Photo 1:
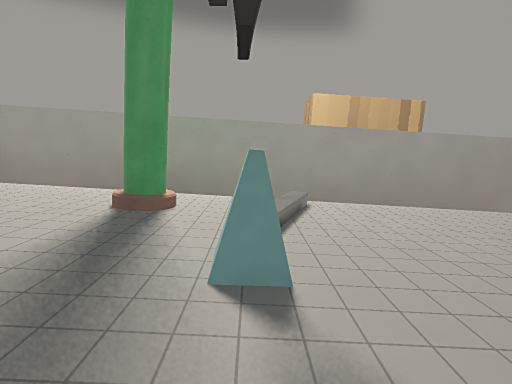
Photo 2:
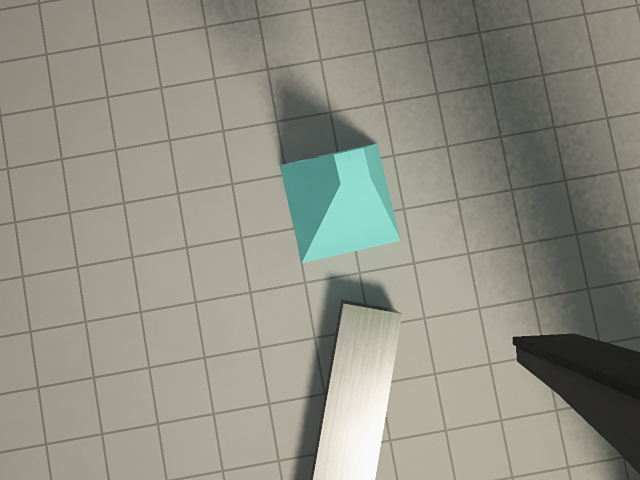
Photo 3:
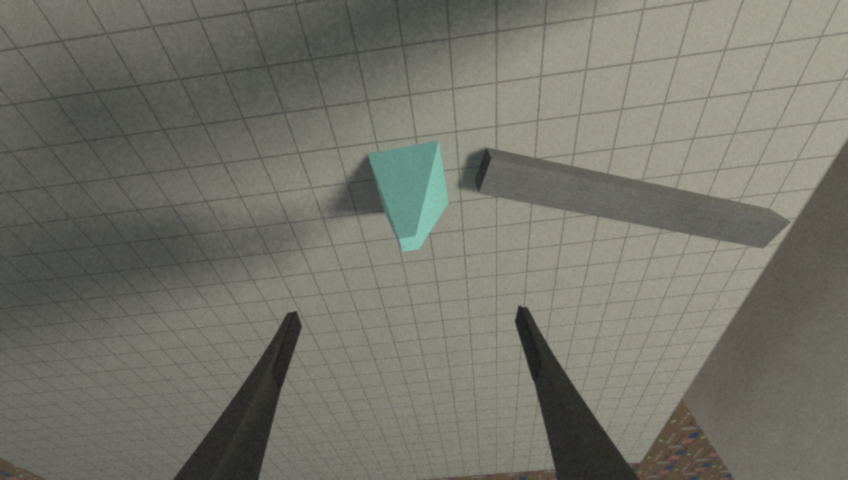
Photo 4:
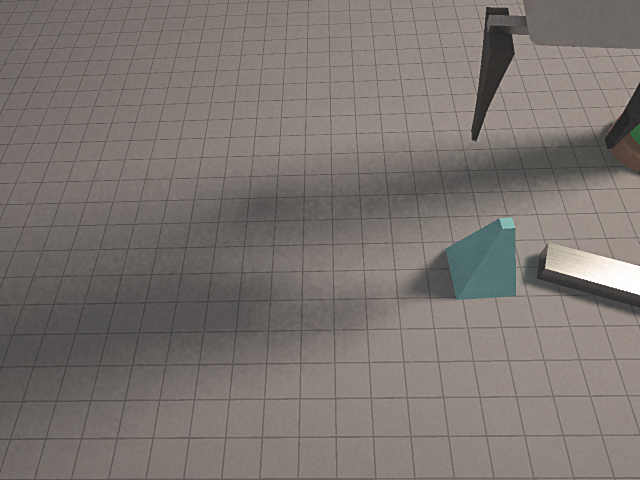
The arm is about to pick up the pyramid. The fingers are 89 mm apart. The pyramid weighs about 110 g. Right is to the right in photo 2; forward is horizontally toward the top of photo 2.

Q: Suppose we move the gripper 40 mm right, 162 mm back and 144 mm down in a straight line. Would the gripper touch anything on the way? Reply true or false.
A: false
